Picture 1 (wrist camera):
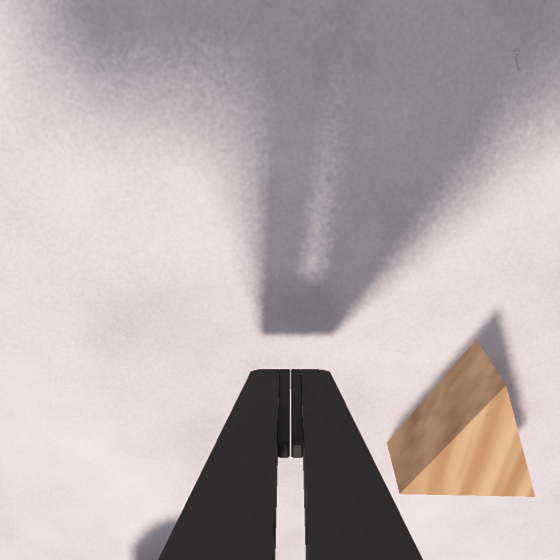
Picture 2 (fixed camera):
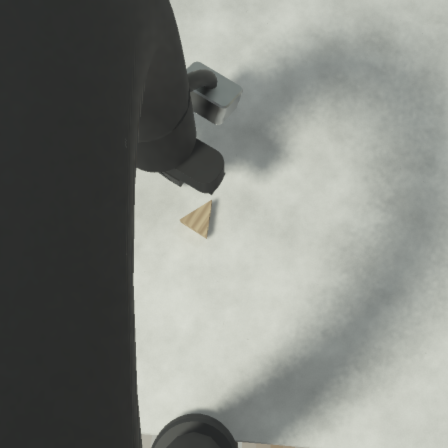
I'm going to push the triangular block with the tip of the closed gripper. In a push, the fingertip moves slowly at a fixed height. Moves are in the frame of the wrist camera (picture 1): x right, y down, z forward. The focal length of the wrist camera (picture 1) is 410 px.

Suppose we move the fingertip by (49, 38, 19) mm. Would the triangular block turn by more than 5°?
Yes
